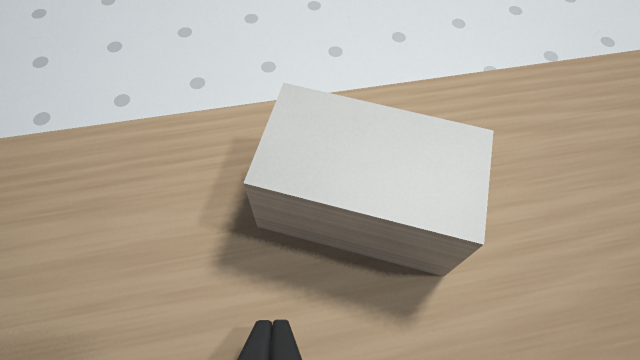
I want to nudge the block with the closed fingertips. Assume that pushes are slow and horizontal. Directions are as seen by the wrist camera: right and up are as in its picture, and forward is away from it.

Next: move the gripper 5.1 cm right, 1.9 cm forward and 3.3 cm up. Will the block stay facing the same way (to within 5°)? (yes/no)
no

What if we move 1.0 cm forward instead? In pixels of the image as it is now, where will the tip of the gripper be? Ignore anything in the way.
(276, 318)

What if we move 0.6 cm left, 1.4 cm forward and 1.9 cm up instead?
(259, 255)

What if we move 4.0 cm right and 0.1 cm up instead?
(408, 325)

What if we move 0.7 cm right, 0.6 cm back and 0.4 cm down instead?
(295, 350)

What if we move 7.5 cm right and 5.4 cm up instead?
(526, 146)

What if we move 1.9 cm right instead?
(336, 330)
